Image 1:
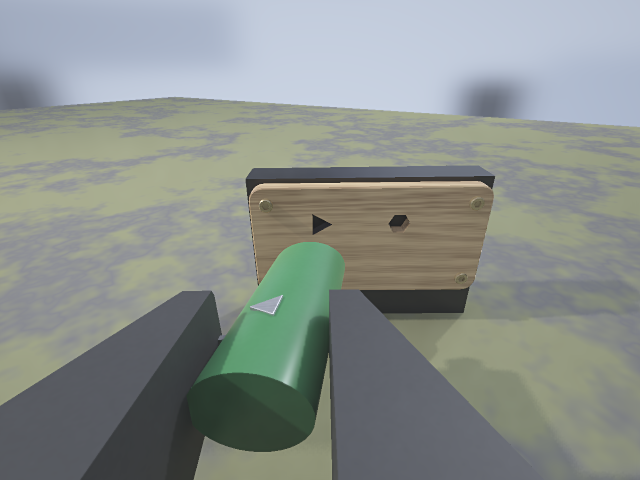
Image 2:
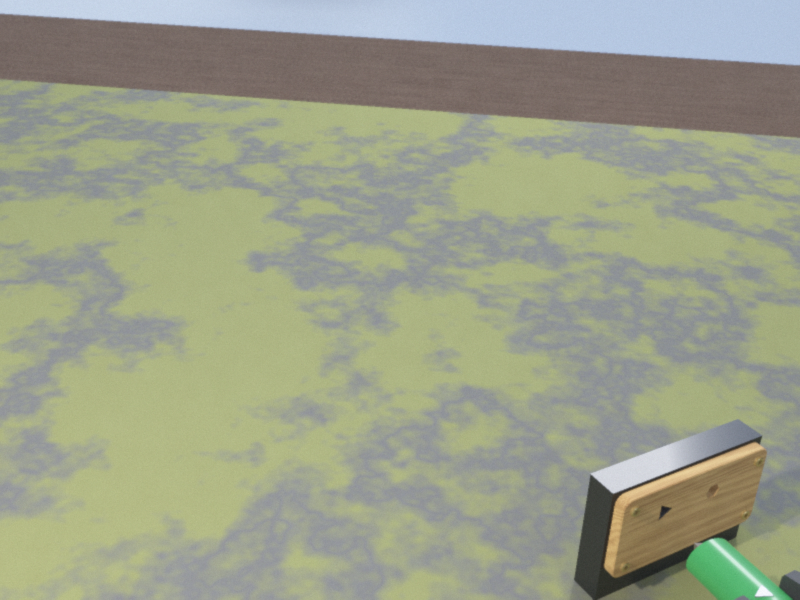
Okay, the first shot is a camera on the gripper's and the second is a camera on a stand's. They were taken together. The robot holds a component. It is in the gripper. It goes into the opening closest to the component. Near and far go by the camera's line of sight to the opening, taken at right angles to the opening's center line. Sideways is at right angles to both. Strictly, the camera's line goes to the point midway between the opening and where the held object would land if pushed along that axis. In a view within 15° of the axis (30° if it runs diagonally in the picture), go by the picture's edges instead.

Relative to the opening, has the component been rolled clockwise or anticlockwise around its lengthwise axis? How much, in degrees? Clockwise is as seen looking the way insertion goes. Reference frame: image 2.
11° anticlockwise
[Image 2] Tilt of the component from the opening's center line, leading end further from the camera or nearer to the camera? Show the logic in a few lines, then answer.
If it were straight, the component would be seen about 63° from end-on
It's seen about 53° from end-on
Its tail end leans 63 - 53 = 10° nearer to the camera, so its leading end points further from the camera
Answer: further
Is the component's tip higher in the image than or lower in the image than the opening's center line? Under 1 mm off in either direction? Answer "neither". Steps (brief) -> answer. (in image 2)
Leading end at (698, 547), opening at (664, 511)
Gap along the axis ≈ 20.2 mm
Pushed straight in, it lands at (660, 515)
Its miss has a component of 5.2 px toward the bottom of the picture
Scale that way ≈ 2.57 px/mm
Offset = 5.2 / 2.57 = 2.0 mm
Answer: lower
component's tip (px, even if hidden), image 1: (312, 259)
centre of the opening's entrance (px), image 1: (319, 224)
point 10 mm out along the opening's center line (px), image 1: (319, 238)
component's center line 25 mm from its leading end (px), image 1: (291, 309)
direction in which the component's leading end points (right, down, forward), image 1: [0.15, -0.37, 0.92]
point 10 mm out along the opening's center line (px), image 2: (682, 526)
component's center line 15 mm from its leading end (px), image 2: (724, 571)
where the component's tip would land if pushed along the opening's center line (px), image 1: (314, 228)
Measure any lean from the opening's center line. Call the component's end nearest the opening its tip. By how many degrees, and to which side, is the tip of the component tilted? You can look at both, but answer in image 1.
9° to the right
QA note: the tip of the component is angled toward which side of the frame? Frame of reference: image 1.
Right
